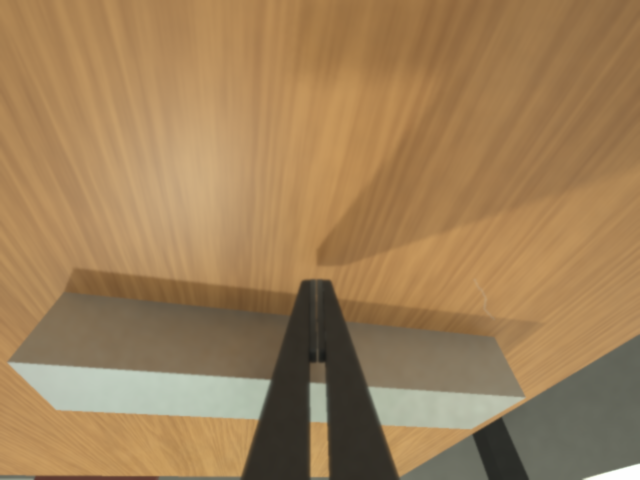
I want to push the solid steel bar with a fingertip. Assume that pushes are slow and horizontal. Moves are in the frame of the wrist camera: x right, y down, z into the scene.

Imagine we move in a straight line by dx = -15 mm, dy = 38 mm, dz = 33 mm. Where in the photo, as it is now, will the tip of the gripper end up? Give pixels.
(283, 359)

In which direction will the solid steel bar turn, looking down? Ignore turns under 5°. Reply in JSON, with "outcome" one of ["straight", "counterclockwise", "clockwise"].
{"outcome": "counterclockwise"}

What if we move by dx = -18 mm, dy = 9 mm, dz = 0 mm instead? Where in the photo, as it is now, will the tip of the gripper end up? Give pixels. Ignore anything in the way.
(260, 312)

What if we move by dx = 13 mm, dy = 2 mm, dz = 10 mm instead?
(352, 286)
